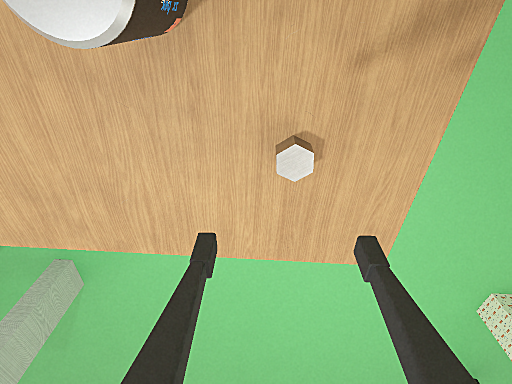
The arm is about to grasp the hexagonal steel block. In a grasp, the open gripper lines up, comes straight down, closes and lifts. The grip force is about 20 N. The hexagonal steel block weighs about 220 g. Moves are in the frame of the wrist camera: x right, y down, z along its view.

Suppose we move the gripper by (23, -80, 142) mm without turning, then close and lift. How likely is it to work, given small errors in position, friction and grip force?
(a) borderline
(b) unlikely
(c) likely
b

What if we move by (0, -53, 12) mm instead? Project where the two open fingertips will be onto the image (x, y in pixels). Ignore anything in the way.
(220, 132) and (346, 133)

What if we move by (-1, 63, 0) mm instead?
(215, 378) and (353, 383)

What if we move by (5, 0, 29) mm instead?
(233, 231) and (344, 233)

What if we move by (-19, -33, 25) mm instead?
(189, 173) and (302, 175)

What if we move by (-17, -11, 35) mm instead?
(197, 212) and (304, 213)

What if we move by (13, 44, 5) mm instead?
(244, 329) and (377, 333)

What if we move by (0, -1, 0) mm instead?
(217, 238) and (354, 240)

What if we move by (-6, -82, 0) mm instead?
(204, 64) and (341, 64)
